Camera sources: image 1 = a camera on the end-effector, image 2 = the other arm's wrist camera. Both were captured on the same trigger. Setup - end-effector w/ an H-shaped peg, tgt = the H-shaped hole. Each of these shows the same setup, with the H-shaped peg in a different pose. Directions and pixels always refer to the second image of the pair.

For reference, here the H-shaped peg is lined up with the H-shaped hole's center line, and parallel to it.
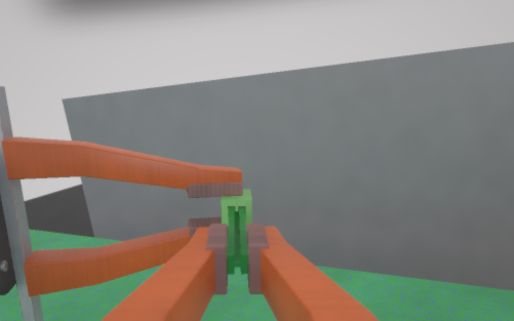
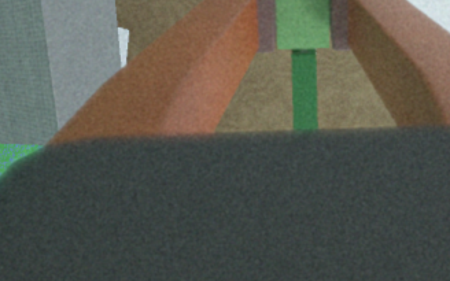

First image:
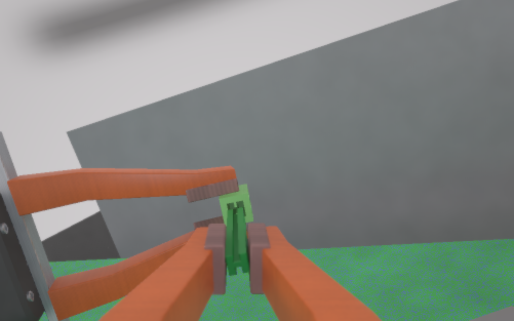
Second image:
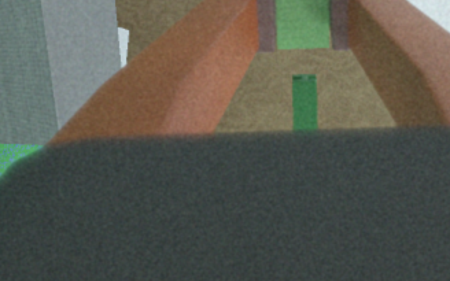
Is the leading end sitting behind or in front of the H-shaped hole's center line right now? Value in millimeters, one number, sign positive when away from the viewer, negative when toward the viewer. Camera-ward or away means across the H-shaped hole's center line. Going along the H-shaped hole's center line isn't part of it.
0.0

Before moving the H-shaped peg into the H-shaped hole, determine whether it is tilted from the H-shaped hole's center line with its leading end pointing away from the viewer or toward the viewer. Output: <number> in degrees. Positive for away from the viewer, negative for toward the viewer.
0

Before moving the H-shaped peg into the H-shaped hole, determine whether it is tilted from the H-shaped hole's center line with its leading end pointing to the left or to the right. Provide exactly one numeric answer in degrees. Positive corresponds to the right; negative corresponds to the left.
0

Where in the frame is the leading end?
[304, 77]

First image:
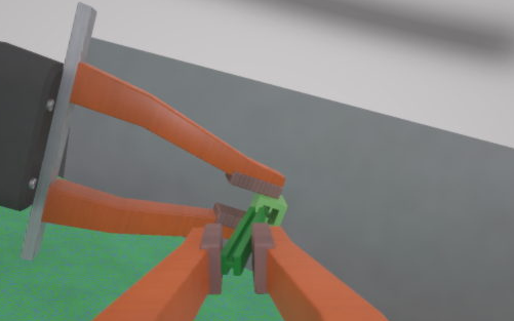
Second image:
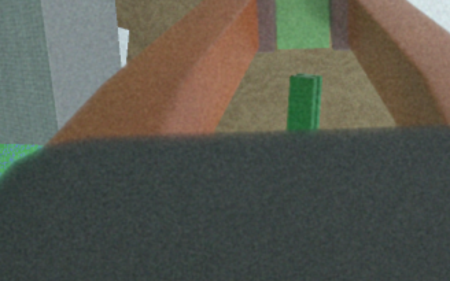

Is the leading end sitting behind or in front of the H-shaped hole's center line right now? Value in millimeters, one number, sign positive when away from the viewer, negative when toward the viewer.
-6.2

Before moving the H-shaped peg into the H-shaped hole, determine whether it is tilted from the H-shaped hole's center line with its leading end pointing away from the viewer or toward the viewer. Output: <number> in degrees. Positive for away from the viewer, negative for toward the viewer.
10

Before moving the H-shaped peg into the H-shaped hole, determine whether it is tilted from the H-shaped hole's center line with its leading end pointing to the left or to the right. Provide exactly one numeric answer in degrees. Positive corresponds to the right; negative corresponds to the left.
5

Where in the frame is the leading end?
[306, 75]
